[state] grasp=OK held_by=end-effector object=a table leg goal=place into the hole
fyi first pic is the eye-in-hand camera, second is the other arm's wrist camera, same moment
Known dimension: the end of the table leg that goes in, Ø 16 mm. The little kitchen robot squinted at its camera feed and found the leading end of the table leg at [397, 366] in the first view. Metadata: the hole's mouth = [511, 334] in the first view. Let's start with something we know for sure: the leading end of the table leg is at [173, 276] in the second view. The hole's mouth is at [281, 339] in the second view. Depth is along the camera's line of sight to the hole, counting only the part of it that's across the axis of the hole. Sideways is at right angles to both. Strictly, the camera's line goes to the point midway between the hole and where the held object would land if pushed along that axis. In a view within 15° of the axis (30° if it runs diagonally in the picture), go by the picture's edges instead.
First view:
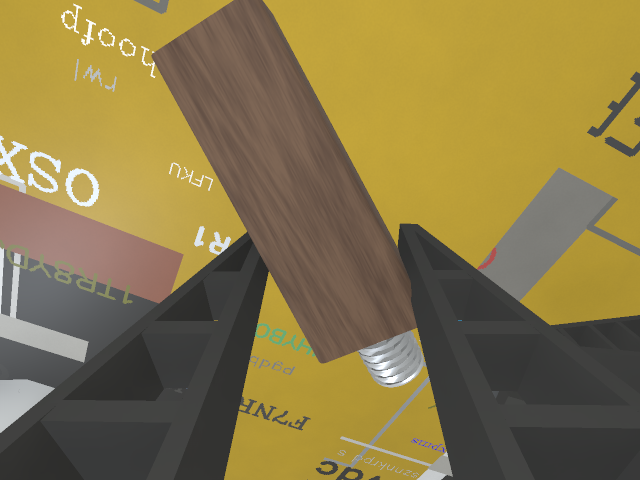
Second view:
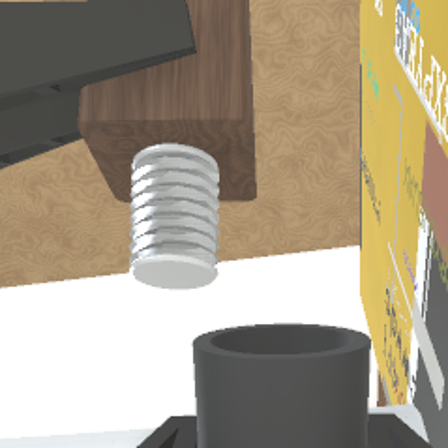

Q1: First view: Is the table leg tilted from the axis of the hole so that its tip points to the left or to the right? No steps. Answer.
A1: Right
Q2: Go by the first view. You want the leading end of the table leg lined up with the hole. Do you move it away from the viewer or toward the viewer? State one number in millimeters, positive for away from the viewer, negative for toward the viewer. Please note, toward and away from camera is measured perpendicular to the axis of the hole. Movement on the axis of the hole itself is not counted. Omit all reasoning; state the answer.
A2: 33.0
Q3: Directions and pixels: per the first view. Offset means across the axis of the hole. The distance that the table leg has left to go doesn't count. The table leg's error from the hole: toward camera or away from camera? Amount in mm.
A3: Toward camera, 33.0 mm.
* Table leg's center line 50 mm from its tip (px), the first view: [316, 215]
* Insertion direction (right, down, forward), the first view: [0.03, 0.92, 0.38]
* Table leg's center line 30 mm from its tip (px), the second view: [176, 115]
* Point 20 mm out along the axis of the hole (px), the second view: [279, 159]
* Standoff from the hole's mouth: 3.5 mm
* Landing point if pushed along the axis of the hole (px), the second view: [175, 296]
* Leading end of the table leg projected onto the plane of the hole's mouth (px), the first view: [397, 375]
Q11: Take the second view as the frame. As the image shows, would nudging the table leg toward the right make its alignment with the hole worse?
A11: No
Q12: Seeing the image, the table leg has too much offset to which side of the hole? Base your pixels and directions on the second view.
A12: The left
